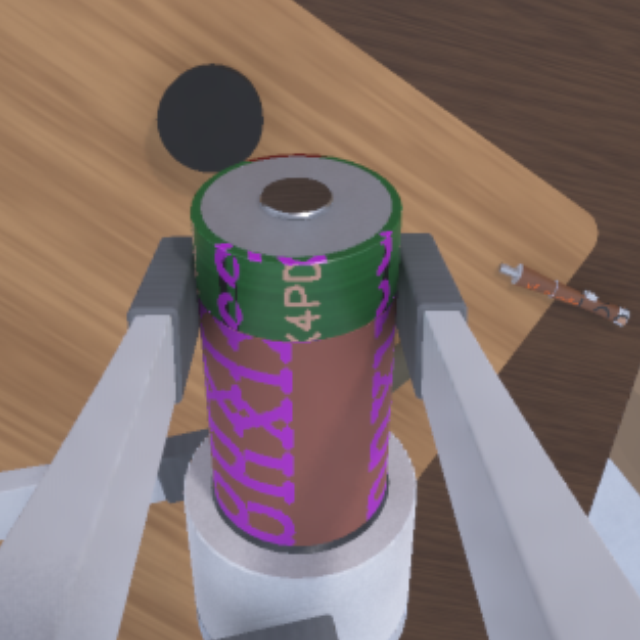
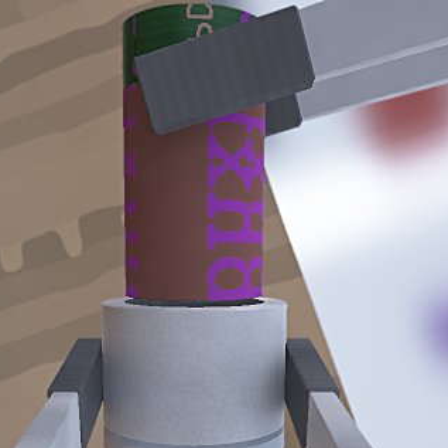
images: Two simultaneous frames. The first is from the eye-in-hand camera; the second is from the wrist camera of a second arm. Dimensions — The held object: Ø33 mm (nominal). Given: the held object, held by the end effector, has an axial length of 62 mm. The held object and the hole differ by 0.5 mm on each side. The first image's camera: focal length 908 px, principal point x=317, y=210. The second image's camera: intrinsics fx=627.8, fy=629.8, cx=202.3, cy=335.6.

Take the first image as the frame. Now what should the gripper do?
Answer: It's lined up and straight, so push it straight in.
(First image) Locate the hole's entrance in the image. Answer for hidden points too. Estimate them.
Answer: x=300, y=479
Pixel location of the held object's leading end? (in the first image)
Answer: x=300, y=475
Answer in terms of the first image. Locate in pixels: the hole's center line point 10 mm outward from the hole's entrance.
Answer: x=299, y=441
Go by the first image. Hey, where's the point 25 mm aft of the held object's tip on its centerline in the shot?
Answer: x=298, y=376
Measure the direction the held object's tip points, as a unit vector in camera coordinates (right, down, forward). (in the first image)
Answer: [0.00, 0.85, 0.53]
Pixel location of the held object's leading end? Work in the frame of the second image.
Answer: x=194, y=296
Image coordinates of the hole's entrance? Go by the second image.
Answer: x=194, y=301
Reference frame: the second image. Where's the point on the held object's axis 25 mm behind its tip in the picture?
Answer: x=194, y=190
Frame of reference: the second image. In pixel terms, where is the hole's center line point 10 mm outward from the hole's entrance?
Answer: x=194, y=259
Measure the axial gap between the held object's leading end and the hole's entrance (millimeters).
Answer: 1
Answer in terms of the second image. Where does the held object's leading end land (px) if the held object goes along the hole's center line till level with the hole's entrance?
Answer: x=194, y=301
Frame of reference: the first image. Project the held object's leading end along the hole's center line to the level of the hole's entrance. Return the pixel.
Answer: x=300, y=479
